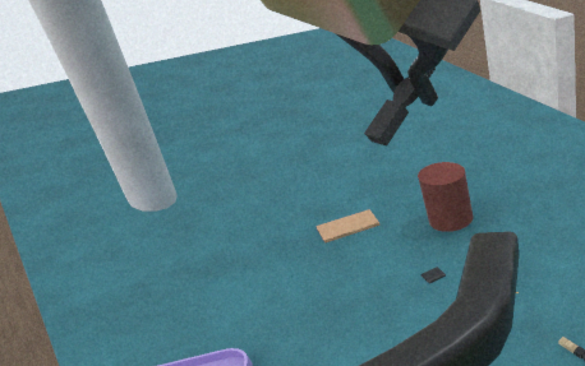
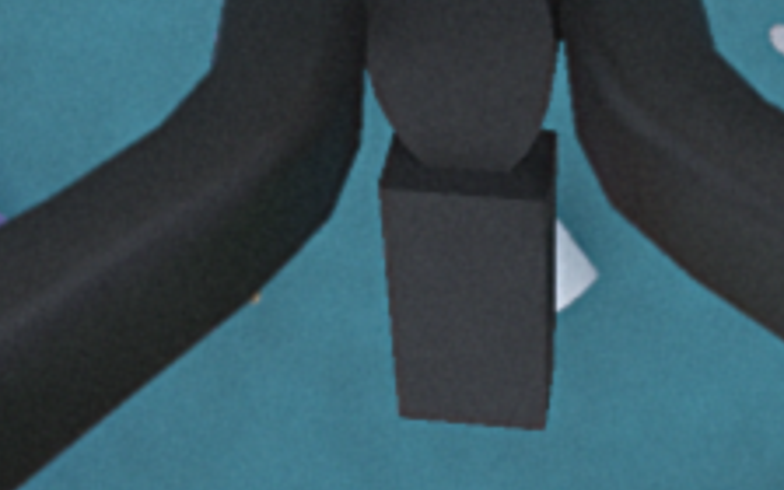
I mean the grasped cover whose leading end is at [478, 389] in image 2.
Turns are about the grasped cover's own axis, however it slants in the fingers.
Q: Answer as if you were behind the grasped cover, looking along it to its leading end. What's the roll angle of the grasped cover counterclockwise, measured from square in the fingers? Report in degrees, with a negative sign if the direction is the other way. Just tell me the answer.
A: -10
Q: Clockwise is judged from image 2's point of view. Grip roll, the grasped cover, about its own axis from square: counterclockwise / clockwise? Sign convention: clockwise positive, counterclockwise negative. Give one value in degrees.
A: +10
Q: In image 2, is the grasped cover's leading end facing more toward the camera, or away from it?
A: Away
